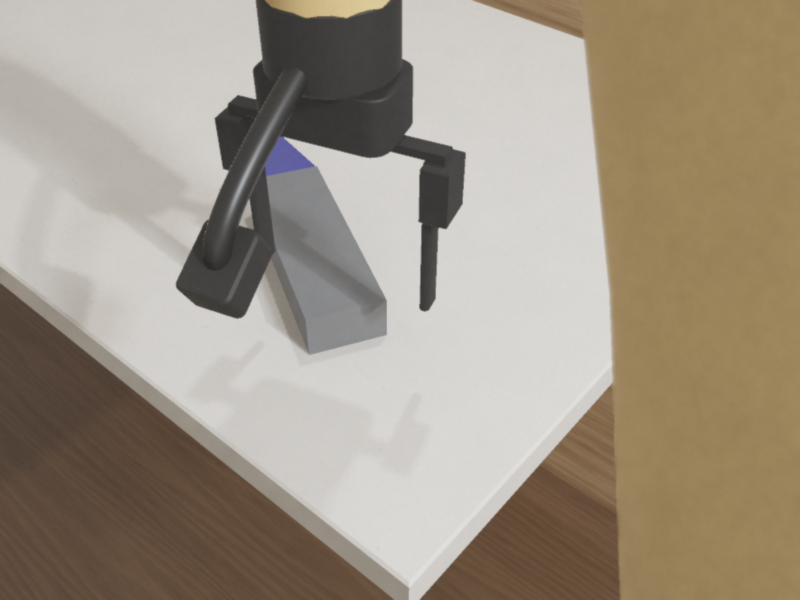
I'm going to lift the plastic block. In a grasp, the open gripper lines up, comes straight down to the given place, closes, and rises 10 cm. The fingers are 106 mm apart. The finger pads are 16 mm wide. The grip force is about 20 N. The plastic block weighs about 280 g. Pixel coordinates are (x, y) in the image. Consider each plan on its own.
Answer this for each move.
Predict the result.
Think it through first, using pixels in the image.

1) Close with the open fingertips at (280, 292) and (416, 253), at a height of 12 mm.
Way in: clear.
The fingers overlap it by 21 mm from their tips.
Width at the pads: 56 mm
Once gripped, the pads press on it head-on.
Weight: about 280 g
Center of mass: (313, 252), 27 mm horizontally from the middle of where it's gripped
The pads can hold that.
Answer: It's held firmly, and lifts cleanly.

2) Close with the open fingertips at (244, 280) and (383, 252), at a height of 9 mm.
Way in: clear.
The fingers overlap it by 25 mm from their tips.
Width at the pads: 56 mm
Once gripped, the pads press on it head-on.
Weight: about 280 g
Center of mass: (313, 252), 6 mm horizontally from the middle of where it's gripped
The pads can hold that.
Answer: It's held firmly, and lifts cleanly.
